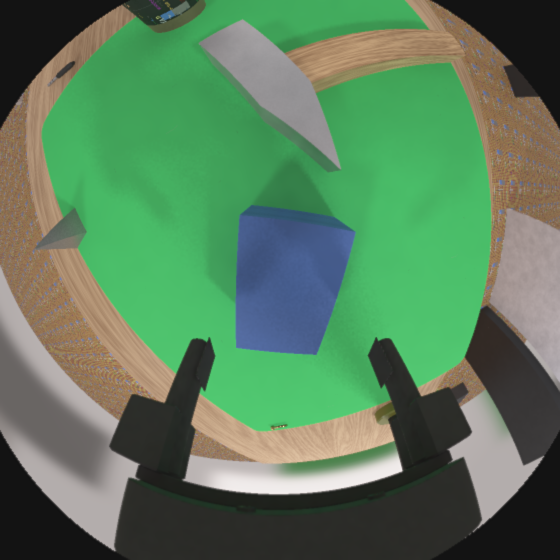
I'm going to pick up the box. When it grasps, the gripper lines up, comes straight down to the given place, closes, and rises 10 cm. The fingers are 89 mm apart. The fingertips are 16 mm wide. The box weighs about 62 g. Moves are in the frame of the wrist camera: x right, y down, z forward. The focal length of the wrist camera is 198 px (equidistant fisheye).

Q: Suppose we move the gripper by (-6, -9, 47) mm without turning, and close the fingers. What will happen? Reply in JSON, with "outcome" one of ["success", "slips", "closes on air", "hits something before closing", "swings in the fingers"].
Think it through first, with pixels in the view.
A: Open fingertips: (224, 315) and (339, 317)
Their height above the table: 25 mm
Way in: clear.
The fingers overlap it by 20 mm from their tips.
Width at the pads: 61 mm
Once gripped, the pads press on it about 5° from head-on.
Weight: about 62 g
Center of mass: (285, 282), 29 mm horizontally from the middle of where it's gripped
The pads can hold that.
Answer: {"outcome": "success"}

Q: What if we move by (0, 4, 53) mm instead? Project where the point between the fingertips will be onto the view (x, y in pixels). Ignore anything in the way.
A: (289, 331)

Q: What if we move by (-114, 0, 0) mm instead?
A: (122, 335)
